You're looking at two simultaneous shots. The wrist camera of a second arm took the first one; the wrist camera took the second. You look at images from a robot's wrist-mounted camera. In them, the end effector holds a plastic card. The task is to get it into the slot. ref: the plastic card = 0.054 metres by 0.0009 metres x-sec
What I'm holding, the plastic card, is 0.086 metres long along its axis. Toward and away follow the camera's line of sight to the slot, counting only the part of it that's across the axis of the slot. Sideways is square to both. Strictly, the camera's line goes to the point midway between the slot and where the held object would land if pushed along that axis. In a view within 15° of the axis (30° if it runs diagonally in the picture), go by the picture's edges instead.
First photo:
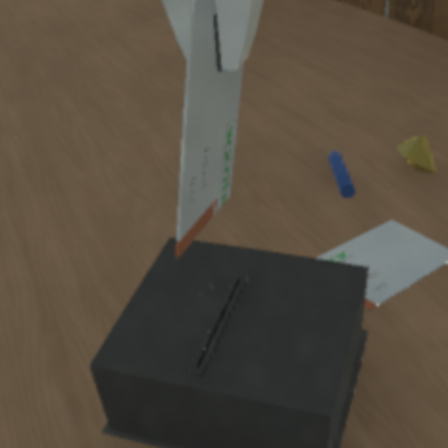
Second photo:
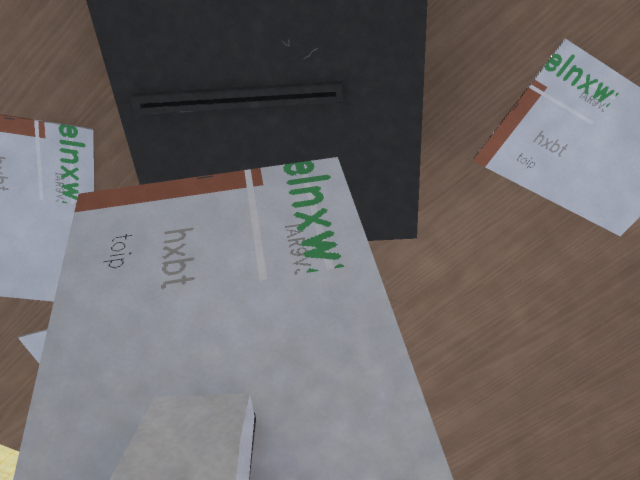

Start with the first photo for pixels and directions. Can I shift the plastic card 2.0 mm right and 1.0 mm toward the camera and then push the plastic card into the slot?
Not yet. Swing the plastic card's back end 8.9° left and 6.9° toward the camera, pivoting on its tip. Then make that move, and slide it straight in.
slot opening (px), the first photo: (220, 319)
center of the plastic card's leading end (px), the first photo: (205, 224)
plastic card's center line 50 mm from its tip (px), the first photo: (216, 87)
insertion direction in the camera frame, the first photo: [0.06, 0.69, 0.72]
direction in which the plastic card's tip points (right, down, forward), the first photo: [-0.09, 0.77, 0.63]
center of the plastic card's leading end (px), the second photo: (211, 176)
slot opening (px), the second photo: (237, 100)
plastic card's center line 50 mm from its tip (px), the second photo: (222, 370)
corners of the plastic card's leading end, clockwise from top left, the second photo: (85, 192), (331, 157), (331, 160), (87, 195)
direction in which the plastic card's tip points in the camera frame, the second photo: [-0.17, -0.66, 0.73]
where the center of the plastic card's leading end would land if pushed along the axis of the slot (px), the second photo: (236, 92)
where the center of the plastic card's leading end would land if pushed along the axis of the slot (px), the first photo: (215, 318)
